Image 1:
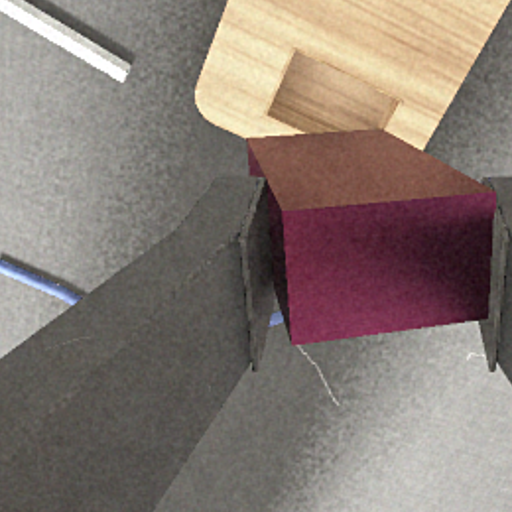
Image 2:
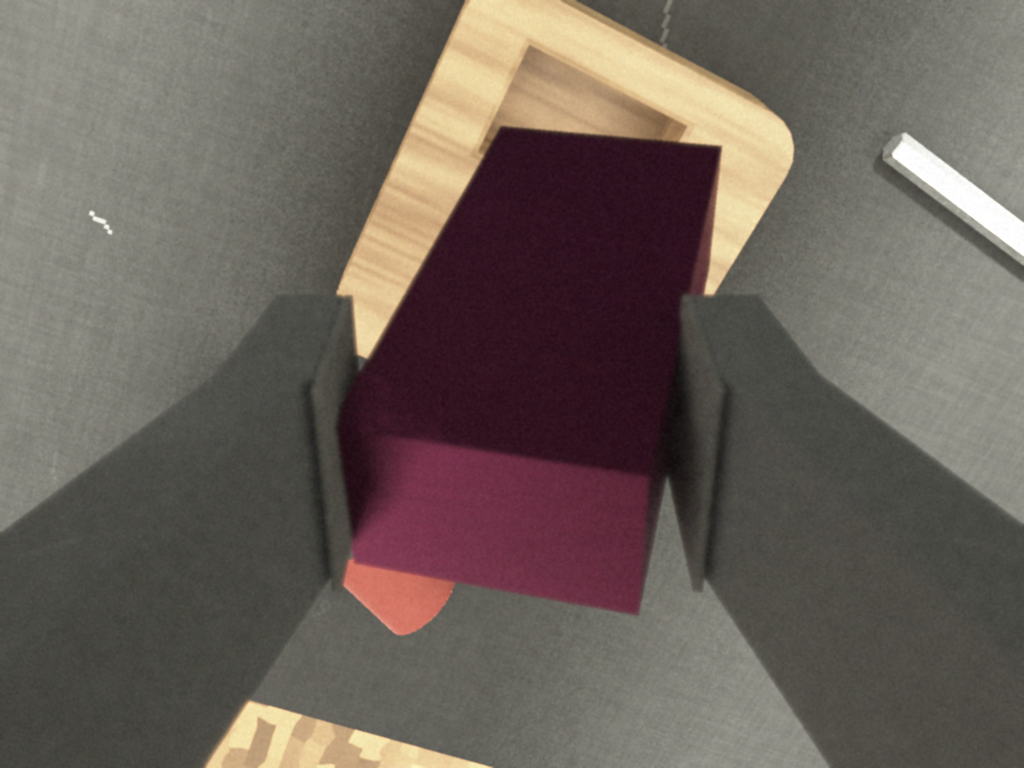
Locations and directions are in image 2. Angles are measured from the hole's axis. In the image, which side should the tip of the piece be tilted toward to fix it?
Left

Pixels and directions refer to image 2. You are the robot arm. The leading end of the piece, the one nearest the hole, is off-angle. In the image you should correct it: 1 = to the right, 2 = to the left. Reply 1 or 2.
2

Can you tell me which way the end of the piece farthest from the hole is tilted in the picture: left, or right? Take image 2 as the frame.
Left

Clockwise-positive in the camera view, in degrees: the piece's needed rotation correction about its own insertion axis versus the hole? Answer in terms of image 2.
26°

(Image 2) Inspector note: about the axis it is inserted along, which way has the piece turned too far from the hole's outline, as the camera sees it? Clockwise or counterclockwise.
counterclockwise

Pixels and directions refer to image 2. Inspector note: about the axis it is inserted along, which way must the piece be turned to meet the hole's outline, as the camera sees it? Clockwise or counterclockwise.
clockwise

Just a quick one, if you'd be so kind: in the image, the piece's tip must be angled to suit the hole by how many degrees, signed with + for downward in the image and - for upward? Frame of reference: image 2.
+14°

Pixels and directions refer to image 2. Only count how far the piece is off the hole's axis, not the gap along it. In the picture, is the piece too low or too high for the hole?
It's too high in the picture.
